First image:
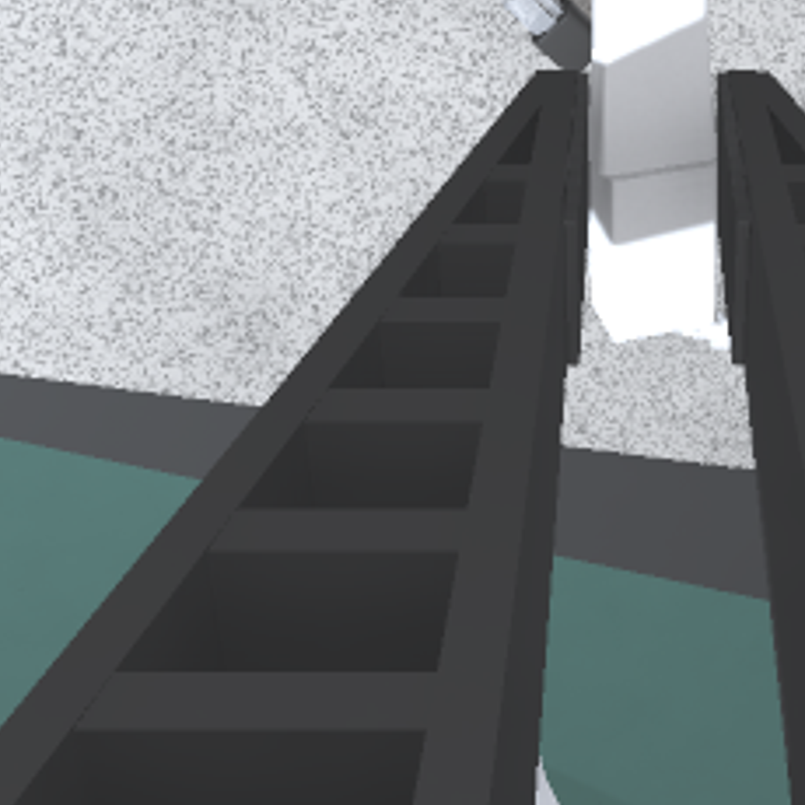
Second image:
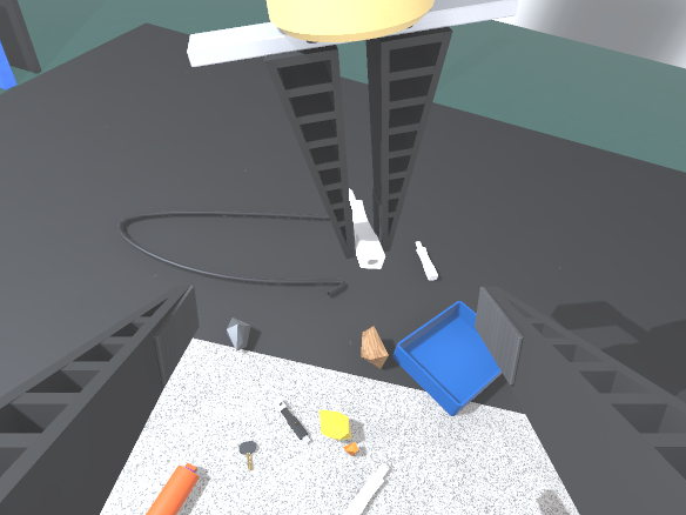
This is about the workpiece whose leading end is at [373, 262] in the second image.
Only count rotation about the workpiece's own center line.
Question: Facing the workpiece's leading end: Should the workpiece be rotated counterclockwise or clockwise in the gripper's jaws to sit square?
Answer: Counterclockwise
